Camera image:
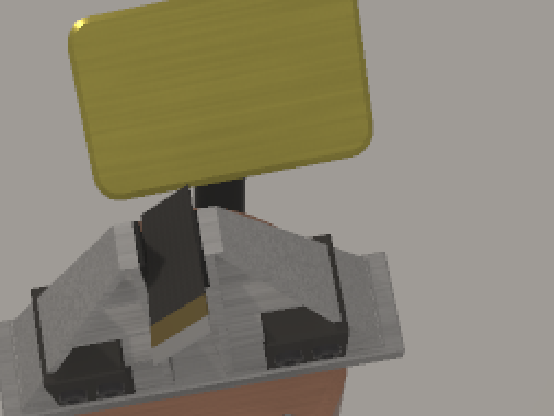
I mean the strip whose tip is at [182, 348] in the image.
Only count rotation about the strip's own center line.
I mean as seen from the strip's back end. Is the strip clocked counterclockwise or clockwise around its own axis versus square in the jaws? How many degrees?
Clockwise, 25 deg
